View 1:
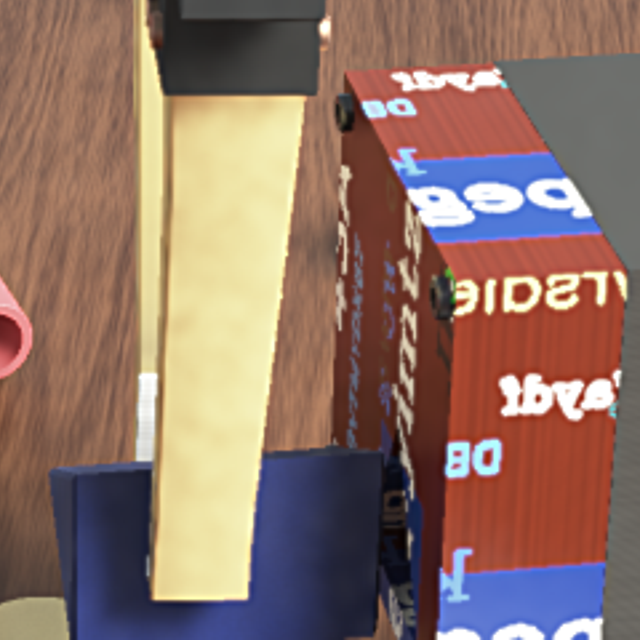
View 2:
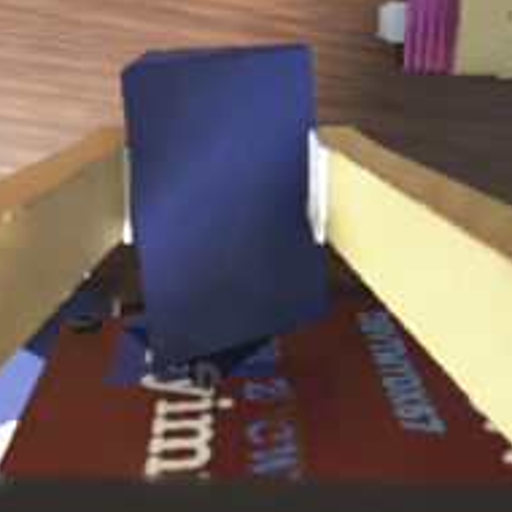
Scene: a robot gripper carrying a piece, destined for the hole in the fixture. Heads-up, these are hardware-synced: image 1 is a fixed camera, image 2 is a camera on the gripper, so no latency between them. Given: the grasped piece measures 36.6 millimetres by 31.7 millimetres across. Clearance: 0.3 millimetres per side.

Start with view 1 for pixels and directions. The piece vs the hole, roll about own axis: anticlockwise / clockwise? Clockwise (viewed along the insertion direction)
clockwise
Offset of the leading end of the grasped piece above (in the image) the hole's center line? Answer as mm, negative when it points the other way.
4
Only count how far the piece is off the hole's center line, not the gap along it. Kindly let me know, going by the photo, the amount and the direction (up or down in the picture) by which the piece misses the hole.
Up, 4 mm
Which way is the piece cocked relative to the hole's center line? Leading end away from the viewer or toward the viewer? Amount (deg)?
away, 0.1°
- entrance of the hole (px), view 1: (393, 533)
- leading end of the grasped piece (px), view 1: (369, 510)
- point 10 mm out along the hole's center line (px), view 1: (336, 537)
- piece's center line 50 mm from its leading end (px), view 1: (78, 533)
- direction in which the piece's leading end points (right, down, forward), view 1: [0.99, -0.05, 0.15]
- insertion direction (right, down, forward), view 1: [0.99, -0.05, 0.14]
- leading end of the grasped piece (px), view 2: (217, 329)
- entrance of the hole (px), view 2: (208, 341)
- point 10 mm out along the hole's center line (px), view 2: (204, 293)
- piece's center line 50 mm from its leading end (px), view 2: (192, 66)
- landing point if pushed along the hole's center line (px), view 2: (219, 348)
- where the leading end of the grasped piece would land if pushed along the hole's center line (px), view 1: (391, 509)
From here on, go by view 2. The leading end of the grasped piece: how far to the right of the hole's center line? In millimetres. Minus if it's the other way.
2
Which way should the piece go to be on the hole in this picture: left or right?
left
